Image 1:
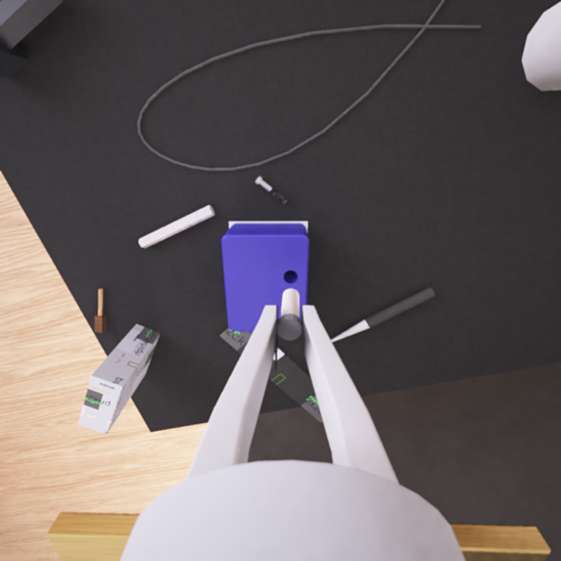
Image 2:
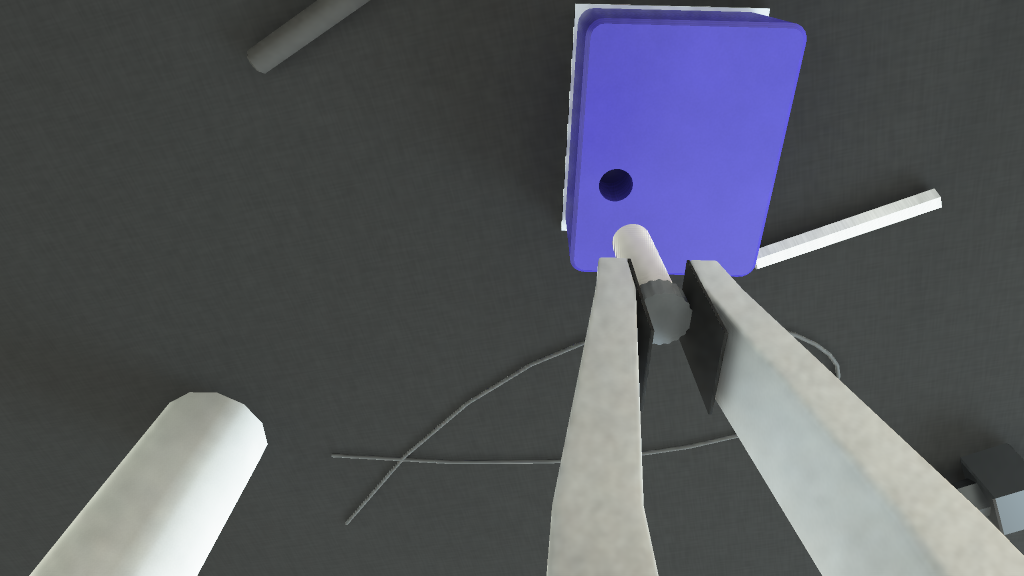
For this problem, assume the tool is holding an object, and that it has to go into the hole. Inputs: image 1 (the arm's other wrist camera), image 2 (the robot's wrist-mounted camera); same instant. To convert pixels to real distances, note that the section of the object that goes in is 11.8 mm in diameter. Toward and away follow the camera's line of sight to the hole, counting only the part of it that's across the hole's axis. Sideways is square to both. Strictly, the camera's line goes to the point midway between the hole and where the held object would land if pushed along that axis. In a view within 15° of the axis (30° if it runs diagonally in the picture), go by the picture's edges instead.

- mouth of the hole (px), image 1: [290, 277]
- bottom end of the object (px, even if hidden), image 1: [291, 295]
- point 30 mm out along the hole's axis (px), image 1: [290, 291]
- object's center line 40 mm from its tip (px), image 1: [289, 323]
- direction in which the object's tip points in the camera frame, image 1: [0.06, -0.40, 0.91]
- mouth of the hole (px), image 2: [615, 185]
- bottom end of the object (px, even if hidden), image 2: [630, 240]
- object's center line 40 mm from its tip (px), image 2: [655, 303]
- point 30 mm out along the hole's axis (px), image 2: [626, 214]
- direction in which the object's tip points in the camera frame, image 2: [0.01, -0.47, 0.88]
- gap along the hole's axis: 43.8 mm
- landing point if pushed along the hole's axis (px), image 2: [615, 193]
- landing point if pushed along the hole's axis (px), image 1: [290, 273]
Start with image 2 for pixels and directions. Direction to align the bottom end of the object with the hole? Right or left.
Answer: right
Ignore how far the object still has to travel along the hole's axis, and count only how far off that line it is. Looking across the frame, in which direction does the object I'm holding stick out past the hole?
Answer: To the left.
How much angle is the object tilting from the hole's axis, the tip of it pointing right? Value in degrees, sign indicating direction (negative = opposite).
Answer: -1
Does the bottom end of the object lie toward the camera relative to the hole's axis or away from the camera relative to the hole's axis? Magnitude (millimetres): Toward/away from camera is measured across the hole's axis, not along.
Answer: away, 2.8 mm
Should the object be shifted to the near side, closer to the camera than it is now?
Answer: Yes
